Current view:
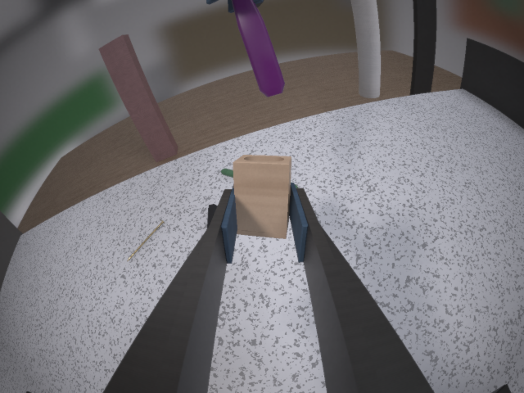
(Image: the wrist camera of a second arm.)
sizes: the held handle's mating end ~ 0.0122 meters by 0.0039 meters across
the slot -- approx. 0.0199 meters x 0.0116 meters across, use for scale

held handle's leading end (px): (274, 95)
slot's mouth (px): (263, 158)
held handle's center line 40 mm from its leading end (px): (249, 19)
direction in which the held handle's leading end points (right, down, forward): [0.30, 0.87, 0.40]
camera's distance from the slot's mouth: 10.7 cm
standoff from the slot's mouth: 30.8 mm
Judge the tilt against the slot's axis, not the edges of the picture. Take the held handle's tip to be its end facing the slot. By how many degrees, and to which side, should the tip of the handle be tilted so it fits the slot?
17° to the left
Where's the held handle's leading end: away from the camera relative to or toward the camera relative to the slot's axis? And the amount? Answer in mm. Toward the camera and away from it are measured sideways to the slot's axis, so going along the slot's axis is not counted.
Hard to tell from this view: somewhere between 7.0 mm toward and 3.0 mm away. I'd look again from closer, or from another side.
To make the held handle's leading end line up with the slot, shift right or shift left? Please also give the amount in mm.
left, 5.2 mm
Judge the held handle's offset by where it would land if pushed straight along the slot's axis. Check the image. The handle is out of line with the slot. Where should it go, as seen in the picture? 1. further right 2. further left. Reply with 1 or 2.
2
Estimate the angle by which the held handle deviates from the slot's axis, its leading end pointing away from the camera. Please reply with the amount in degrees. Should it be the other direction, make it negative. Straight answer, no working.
4
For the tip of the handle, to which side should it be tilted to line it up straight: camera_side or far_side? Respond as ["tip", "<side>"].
["tip", "camera_side"]
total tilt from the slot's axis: 18 deg
